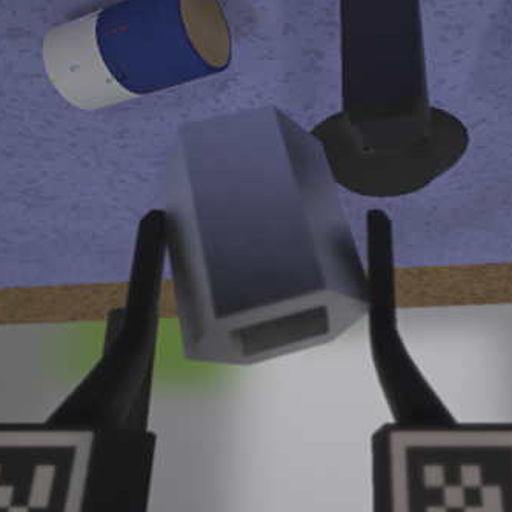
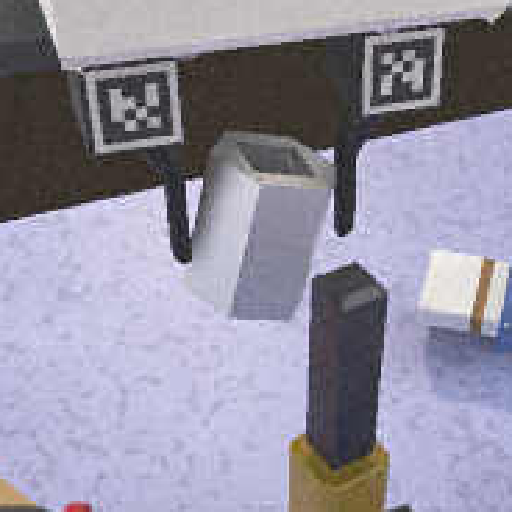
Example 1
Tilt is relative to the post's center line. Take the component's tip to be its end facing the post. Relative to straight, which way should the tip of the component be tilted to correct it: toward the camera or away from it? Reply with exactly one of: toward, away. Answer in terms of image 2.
away
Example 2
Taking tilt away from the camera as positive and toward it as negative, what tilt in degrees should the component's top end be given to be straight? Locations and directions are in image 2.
-11°
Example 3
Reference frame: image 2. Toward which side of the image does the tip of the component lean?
Left
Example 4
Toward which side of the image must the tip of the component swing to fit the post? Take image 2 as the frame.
Right
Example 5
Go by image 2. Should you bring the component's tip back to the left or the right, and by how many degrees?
The right, 13°
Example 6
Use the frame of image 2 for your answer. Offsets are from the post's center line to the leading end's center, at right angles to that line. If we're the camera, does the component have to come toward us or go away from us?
away from us
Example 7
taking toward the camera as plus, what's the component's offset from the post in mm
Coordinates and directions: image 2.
+9.2 mm
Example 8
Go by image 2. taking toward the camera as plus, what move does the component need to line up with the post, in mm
-9.2 mm
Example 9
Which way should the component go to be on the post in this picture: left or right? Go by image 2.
right
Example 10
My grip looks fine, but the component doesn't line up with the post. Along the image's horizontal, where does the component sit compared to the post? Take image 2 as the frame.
To the left of it.
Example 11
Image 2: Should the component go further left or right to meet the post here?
right
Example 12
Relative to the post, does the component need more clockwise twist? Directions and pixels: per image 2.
No.
